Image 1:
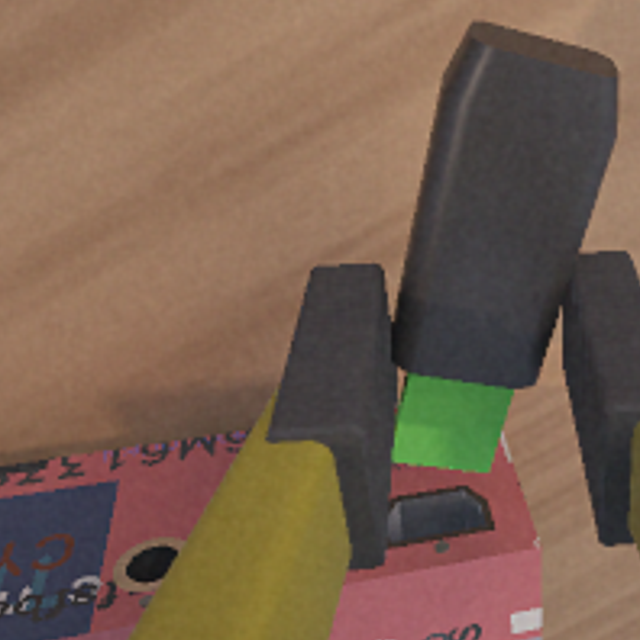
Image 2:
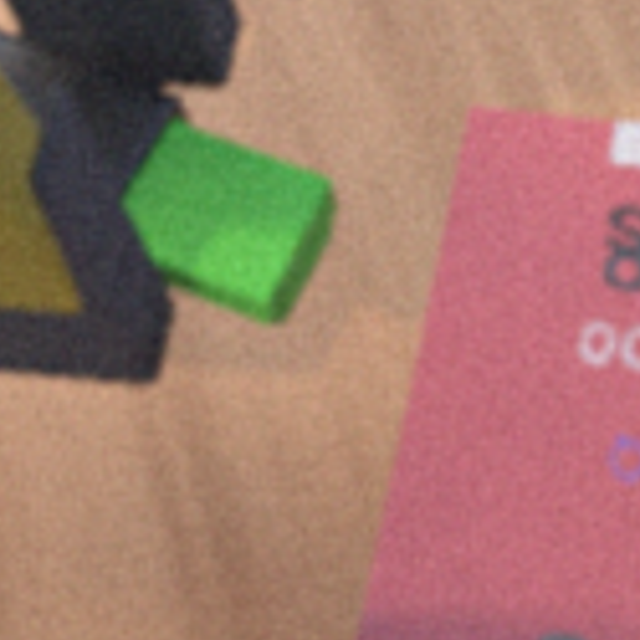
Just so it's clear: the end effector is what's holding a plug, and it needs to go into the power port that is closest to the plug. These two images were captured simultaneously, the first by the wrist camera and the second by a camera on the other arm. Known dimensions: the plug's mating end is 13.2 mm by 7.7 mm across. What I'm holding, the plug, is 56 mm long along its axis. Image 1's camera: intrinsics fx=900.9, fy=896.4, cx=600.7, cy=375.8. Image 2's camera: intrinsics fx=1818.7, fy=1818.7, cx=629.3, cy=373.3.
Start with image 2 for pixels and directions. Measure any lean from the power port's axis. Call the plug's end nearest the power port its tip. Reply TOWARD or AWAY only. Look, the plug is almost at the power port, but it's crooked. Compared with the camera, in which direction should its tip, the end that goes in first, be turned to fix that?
AWAY

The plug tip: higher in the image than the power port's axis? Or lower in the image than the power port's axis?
Higher

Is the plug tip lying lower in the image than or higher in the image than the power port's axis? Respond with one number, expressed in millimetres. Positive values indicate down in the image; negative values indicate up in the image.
-2
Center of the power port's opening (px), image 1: (434, 514)
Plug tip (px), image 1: (439, 449)
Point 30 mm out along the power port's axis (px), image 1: (417, 342)
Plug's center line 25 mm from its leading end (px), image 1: (479, 297)
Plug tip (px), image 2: (305, 261)
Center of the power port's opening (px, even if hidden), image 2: (449, 299)
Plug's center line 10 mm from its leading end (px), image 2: (201, 221)
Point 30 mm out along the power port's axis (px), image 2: (110, 259)
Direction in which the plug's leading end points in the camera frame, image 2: [0.93, 0.36, -0.11]
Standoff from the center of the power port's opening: 13 mm
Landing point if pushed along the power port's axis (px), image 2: (451, 278)
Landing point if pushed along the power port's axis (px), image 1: (445, 518)

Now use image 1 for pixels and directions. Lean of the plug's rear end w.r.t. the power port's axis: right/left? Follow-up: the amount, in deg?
14.8° right

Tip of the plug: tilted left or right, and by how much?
Left by 14.8°

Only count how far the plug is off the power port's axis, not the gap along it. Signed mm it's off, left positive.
-2 mm
